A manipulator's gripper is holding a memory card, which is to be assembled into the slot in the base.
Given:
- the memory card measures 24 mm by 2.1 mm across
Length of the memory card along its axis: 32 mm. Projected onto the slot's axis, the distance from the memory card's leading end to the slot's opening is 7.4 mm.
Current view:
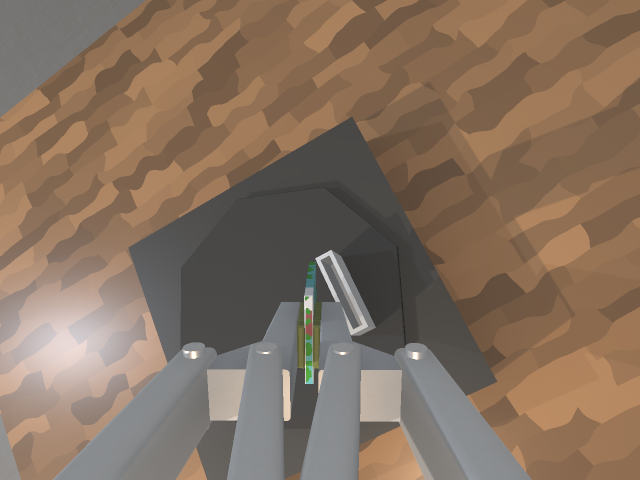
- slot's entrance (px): (340,291)
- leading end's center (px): (312,298)
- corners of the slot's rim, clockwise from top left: (320,260), (329,255), (362,324), (353,329)
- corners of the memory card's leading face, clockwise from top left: (309,261), (316,261), (316,333), (310,333)
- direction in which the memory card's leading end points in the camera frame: [0.02, -0.22, 0.97]
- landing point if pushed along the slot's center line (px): (319,300)

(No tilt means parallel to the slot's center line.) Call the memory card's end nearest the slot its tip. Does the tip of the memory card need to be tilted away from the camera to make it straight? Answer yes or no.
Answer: no

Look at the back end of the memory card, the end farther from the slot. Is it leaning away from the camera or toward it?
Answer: Toward it

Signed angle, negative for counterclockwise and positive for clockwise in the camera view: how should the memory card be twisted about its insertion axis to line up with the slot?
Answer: -29°

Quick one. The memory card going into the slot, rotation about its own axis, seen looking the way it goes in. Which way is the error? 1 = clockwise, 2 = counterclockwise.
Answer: 1

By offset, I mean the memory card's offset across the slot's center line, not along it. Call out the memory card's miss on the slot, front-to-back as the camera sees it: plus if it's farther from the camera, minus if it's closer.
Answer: +6.1 mm

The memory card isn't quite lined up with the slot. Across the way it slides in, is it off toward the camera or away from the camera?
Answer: away

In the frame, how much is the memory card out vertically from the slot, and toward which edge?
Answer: 4.7 mm, toward the bottom edge

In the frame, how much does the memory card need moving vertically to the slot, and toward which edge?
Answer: 4.7 mm, toward the top edge

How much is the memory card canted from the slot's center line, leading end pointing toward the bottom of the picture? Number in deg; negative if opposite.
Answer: -18
